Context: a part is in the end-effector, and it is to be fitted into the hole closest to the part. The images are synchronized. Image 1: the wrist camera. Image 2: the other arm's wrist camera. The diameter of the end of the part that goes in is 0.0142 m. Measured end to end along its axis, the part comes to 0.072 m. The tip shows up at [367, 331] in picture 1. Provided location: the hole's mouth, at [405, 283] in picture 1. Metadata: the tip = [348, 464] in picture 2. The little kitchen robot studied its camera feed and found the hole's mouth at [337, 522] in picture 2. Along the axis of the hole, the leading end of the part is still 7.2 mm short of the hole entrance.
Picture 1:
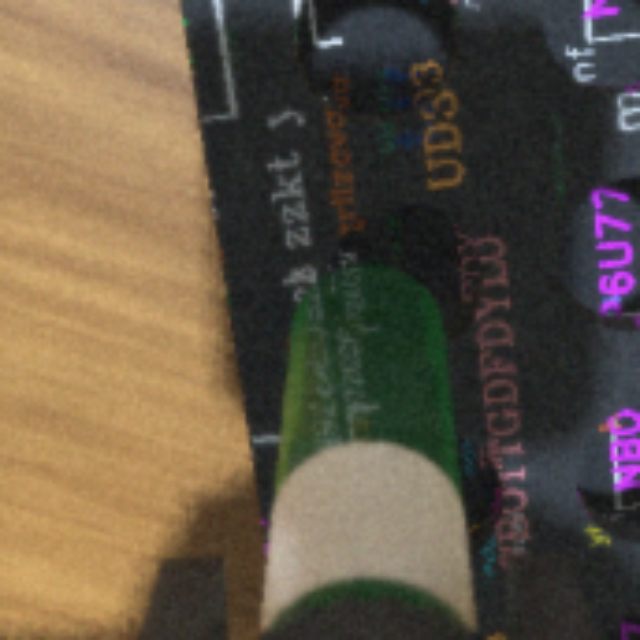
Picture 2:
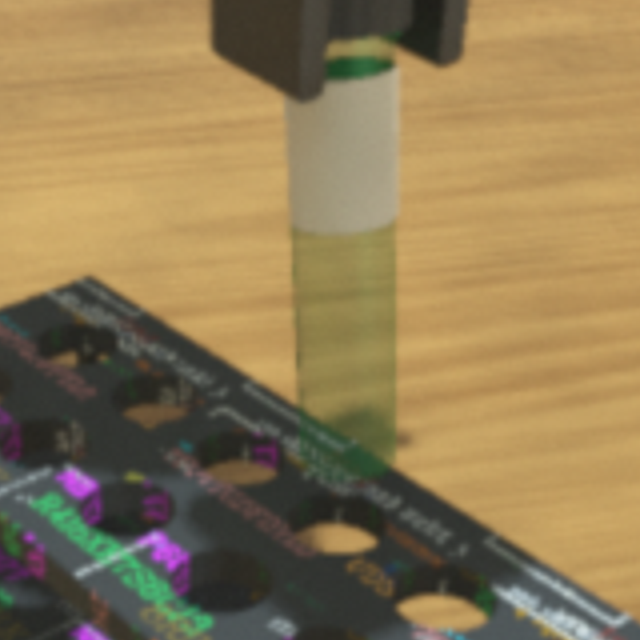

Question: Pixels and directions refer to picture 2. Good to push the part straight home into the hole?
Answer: No. Tilt the part's tail end 6° right and 7° closer to the camera, pivoting on its tip. Shift the part 1.0 mm left and 4.6 mm closer to the camera. Then slide it straight in.

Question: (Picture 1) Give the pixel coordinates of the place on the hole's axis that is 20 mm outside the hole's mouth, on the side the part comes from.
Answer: [410, 334]

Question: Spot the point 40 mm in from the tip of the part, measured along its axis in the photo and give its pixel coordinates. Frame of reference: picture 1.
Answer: [368, 560]

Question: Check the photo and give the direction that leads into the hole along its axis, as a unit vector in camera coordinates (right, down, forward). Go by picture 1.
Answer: [-0.01, -0.38, 0.92]

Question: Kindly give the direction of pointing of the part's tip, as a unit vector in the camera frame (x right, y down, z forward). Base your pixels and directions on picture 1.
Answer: [-0.01, -0.53, 0.85]

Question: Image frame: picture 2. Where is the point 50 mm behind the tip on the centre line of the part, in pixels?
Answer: [340, 96]

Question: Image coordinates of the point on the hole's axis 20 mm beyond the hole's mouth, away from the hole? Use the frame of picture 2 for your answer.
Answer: [347, 404]

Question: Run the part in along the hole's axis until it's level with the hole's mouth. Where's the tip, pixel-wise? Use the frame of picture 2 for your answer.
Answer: [345, 504]

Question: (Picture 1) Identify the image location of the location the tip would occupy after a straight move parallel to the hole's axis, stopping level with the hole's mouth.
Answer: [367, 313]

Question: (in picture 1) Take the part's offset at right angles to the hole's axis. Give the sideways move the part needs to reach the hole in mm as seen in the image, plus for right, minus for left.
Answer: +3.7 mm

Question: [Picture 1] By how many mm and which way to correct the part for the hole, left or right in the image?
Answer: 3.7 mm right
